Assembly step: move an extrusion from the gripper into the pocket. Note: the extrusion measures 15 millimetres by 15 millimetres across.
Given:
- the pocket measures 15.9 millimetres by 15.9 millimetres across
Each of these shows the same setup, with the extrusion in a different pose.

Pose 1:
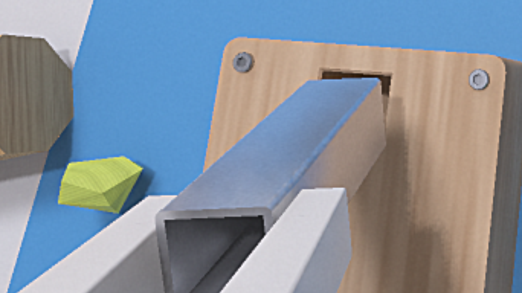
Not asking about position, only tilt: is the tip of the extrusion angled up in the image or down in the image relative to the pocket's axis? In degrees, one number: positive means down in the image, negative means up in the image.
-21
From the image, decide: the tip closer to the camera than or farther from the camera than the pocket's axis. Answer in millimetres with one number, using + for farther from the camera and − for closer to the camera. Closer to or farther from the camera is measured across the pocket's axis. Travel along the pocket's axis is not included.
-5.0
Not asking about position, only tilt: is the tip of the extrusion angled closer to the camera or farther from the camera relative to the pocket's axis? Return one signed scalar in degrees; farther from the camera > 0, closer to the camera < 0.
7

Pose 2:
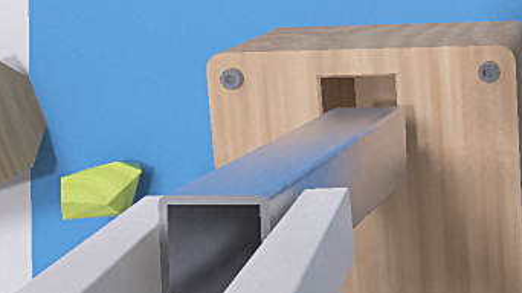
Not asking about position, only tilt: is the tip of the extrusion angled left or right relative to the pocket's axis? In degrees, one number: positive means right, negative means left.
3
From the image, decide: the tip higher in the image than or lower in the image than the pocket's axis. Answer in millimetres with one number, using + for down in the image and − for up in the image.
3.6
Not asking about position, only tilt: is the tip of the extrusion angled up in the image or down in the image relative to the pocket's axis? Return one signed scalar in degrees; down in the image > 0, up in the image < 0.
5

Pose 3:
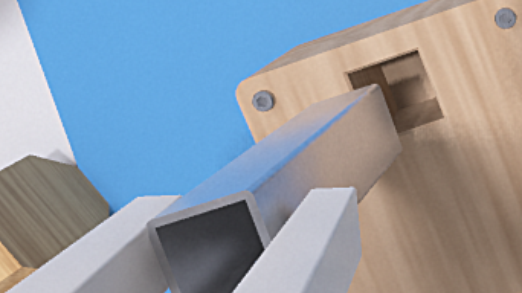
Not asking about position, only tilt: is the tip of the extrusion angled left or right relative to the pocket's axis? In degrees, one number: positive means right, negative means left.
2
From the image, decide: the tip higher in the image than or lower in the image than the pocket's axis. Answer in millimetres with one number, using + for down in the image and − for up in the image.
3.4
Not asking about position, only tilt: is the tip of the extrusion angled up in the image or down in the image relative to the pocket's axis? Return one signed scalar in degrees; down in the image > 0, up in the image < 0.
3

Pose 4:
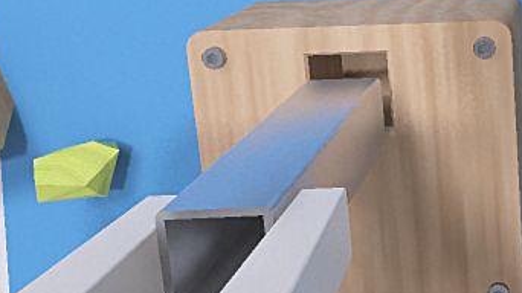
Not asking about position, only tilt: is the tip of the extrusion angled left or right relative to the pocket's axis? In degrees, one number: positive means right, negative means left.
0
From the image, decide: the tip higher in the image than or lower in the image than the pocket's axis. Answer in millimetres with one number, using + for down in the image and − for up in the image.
3.2
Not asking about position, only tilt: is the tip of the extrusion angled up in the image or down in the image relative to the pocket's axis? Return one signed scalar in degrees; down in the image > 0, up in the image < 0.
0

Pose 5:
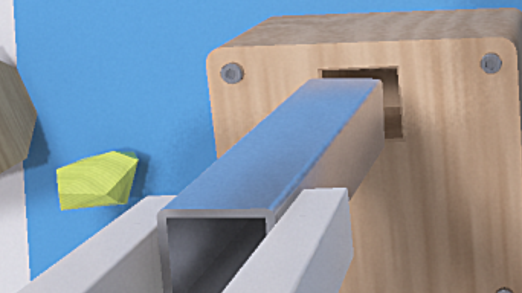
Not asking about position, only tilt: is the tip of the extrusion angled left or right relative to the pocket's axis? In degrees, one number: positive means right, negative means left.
0
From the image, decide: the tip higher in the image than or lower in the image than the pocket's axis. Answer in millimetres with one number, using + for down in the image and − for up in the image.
-1.8
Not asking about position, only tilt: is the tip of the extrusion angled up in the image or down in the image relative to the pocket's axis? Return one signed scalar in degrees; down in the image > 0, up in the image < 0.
0

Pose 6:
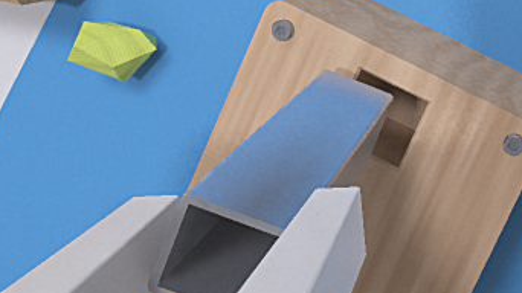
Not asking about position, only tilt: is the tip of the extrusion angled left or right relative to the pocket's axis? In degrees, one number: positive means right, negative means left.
-7
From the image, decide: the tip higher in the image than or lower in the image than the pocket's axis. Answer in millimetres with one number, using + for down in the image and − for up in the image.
-3.3
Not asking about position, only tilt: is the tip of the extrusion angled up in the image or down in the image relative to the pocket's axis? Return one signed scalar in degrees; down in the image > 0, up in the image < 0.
-4

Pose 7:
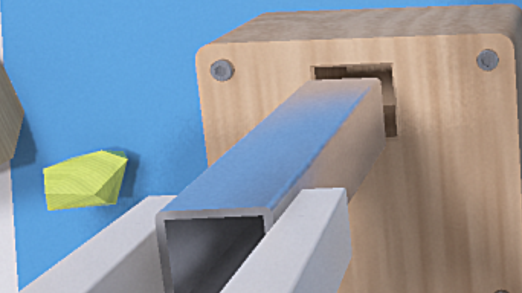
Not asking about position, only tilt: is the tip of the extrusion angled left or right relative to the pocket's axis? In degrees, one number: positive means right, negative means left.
0
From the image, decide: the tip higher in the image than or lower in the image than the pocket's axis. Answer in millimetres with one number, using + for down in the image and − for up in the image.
0.0
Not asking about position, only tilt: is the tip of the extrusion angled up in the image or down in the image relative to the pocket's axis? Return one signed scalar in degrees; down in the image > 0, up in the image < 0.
0

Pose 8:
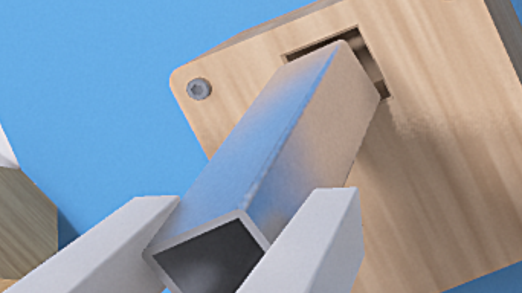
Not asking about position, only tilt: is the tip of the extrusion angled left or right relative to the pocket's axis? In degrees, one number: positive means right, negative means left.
-3
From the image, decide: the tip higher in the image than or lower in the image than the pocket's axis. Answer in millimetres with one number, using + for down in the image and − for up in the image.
0.2
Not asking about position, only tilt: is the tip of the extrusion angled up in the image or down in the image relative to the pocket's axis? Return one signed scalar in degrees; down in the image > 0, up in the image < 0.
-9
